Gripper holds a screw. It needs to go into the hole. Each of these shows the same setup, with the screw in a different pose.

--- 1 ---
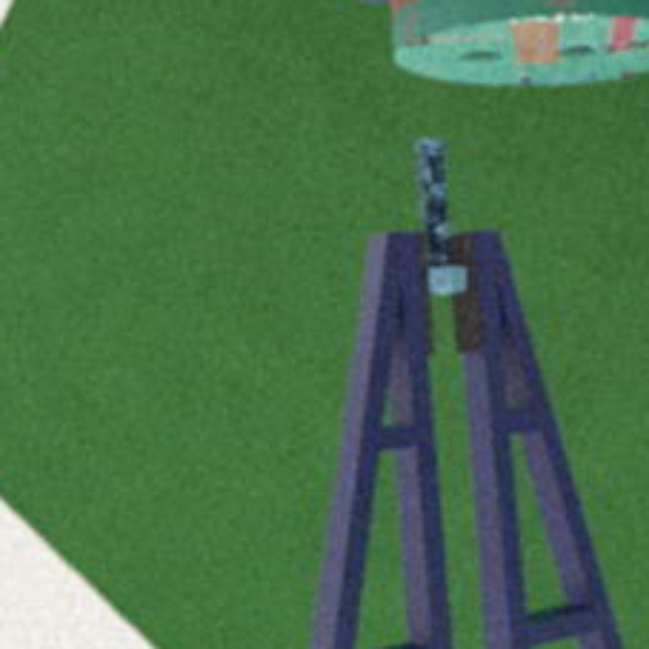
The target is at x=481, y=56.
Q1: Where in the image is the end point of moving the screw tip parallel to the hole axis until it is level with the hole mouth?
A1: x=426, y=59
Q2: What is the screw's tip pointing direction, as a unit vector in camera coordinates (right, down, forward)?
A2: [-0.09, -0.99, 0.05]

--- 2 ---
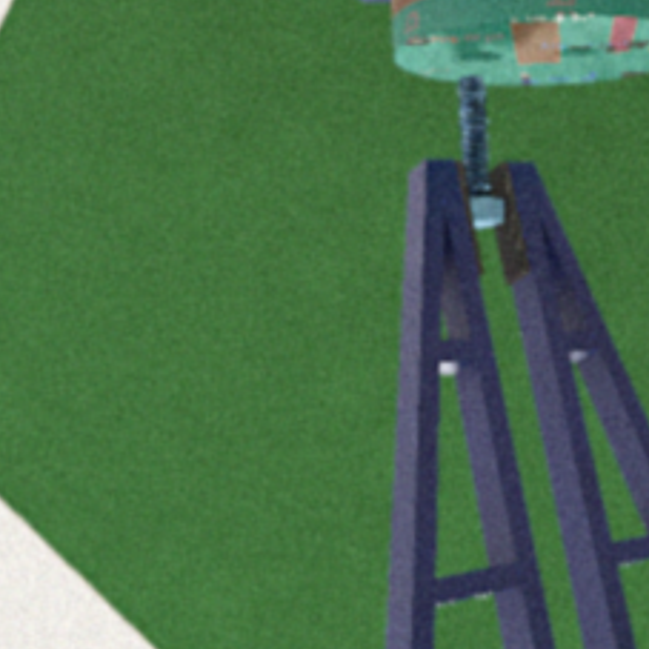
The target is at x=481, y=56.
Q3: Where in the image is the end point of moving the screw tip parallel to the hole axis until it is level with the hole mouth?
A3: x=471, y=62
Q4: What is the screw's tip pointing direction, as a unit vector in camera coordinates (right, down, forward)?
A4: [-0.06, -0.99, 0.12]

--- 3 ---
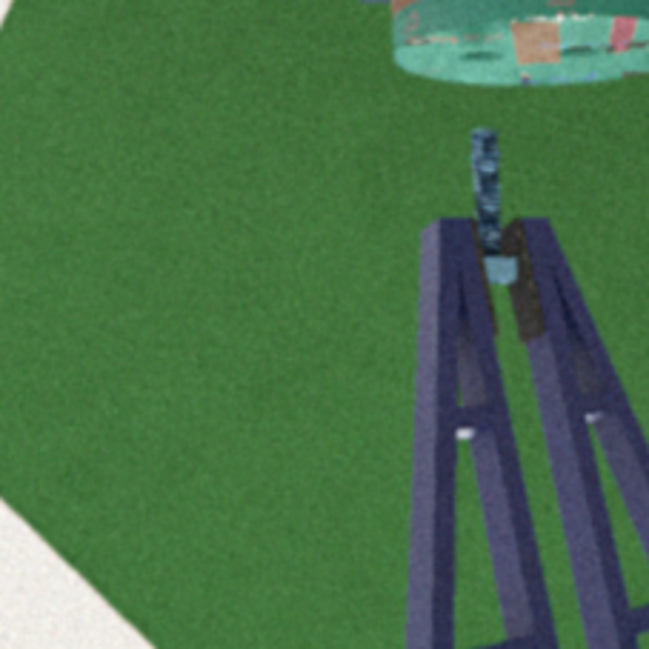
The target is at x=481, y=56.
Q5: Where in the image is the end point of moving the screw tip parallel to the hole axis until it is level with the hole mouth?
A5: x=481, y=56
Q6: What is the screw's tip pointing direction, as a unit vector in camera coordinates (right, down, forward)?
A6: [-0.05, -1.00, 0.05]

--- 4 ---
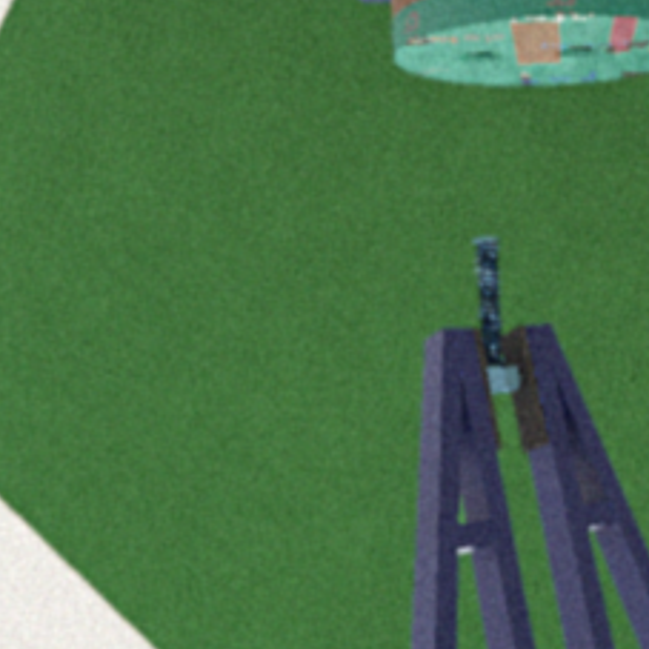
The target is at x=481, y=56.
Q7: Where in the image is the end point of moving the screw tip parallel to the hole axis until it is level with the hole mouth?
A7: x=479, y=57
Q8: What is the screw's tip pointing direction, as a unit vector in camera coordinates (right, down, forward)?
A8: [-0.05, -1.00, 0.05]

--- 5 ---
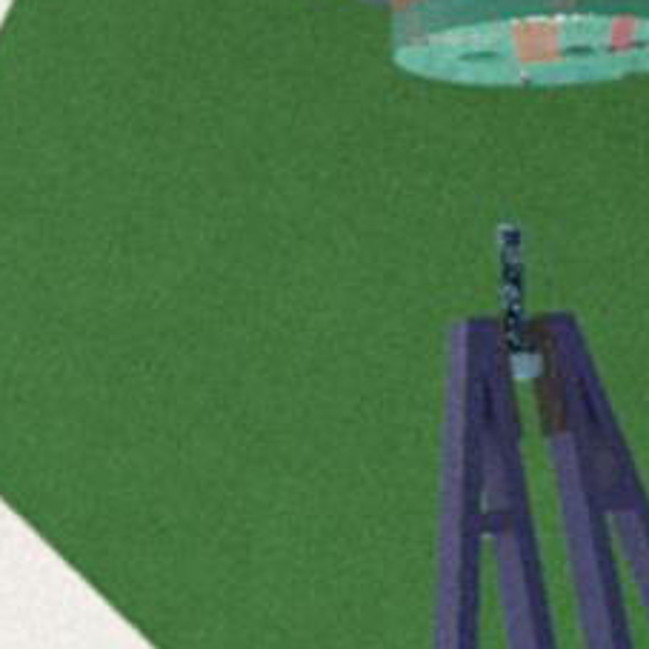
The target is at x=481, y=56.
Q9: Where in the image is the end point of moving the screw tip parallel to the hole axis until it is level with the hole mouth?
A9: x=503, y=59
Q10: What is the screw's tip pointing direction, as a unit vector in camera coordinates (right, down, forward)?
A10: [-0.05, -1.00, 0.05]

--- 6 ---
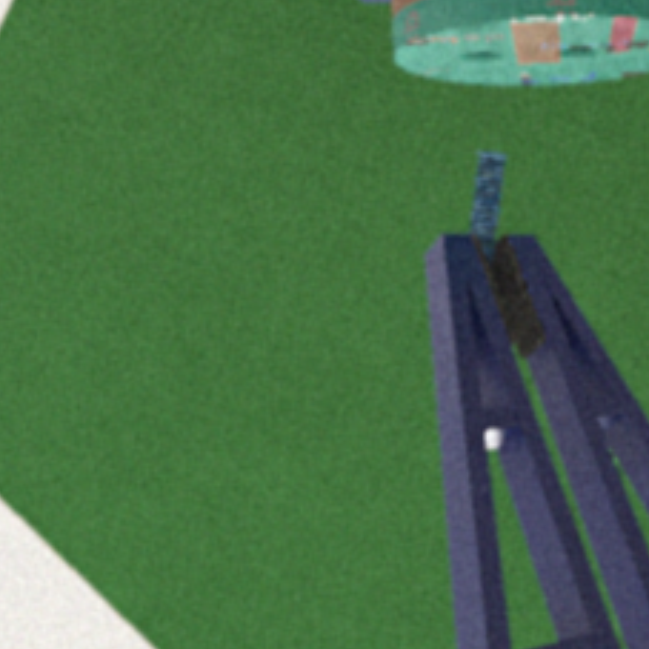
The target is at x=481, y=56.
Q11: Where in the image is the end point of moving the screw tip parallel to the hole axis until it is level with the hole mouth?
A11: x=488, y=50
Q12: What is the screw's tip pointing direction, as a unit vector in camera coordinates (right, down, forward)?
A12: [0.14, -0.97, -0.21]

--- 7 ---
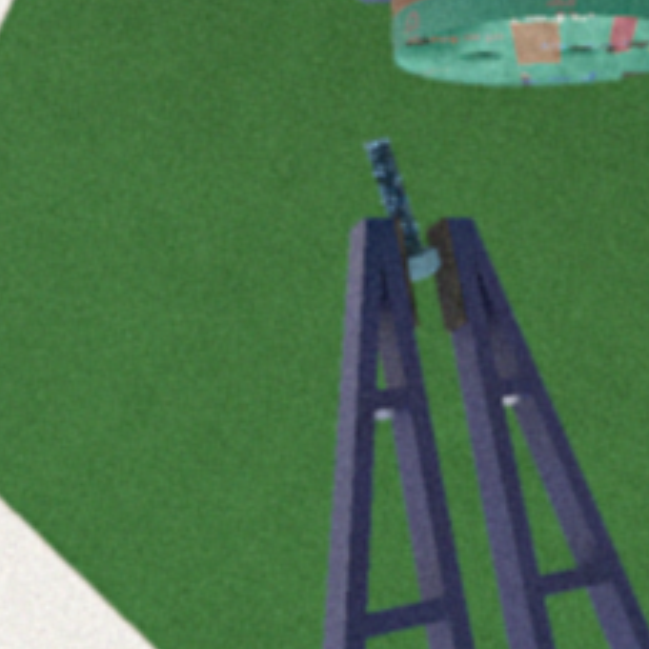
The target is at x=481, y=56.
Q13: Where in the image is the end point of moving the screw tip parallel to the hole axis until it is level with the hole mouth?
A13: x=374, y=74
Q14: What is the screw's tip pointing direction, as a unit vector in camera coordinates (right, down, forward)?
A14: [-0.26, -0.93, -0.25]

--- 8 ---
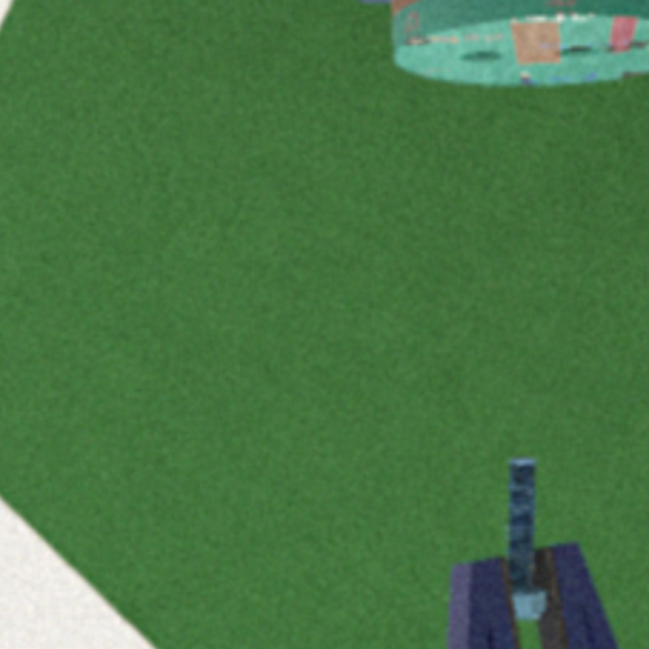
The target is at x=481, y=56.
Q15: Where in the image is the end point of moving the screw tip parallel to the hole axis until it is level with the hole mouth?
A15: x=505, y=57
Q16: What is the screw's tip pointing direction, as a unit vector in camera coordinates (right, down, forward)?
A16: [0.02, -1.00, 0.06]
